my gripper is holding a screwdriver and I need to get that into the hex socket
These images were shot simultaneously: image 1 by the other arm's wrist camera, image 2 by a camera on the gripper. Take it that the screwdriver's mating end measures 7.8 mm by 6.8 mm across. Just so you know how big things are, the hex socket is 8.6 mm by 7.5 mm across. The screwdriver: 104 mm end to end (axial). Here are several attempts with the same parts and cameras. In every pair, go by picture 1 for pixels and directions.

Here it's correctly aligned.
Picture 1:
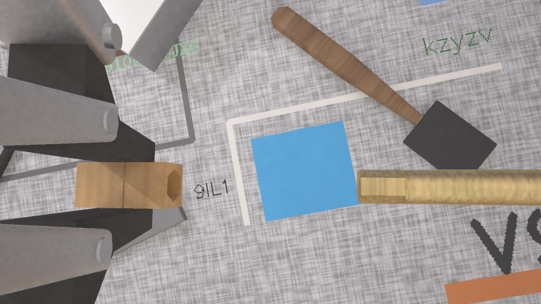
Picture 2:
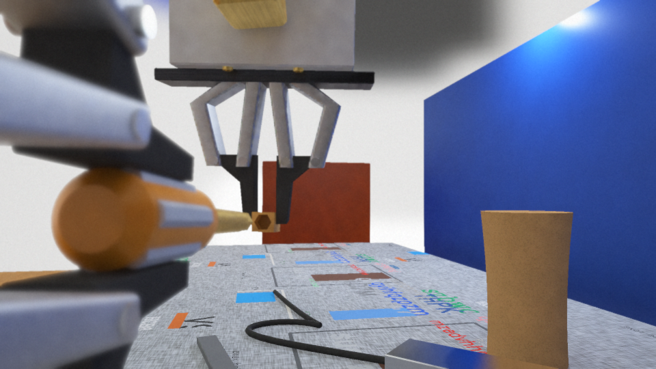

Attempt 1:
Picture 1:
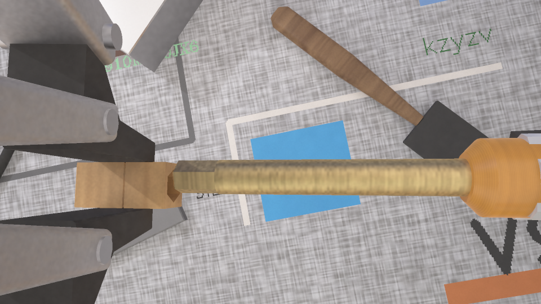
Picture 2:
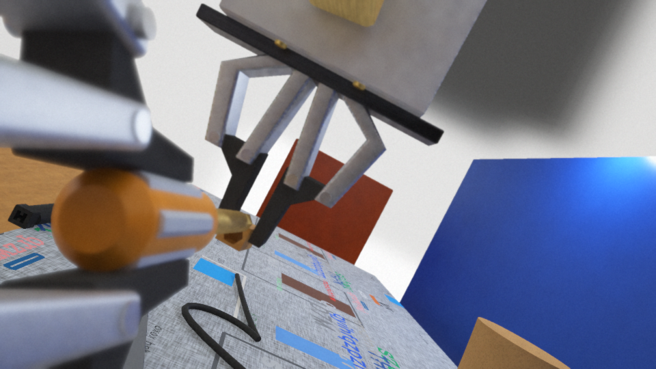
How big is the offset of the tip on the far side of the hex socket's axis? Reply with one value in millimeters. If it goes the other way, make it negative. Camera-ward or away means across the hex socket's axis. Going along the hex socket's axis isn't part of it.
-6.4
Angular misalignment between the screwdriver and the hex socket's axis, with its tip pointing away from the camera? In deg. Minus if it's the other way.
0
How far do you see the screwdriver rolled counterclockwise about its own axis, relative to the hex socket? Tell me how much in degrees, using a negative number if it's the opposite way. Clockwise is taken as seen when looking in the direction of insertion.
16
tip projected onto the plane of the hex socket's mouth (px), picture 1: (162, 176)

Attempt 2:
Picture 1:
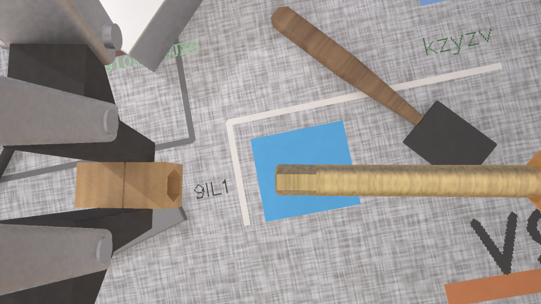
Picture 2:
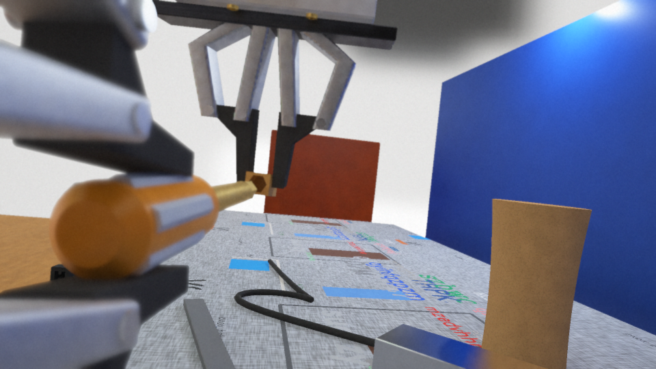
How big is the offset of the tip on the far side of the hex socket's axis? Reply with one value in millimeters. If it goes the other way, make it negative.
3.4
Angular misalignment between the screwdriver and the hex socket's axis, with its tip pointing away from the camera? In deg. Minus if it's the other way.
-5
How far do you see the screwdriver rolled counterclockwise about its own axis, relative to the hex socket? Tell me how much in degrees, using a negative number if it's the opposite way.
11
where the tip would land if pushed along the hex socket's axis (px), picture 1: (179, 179)
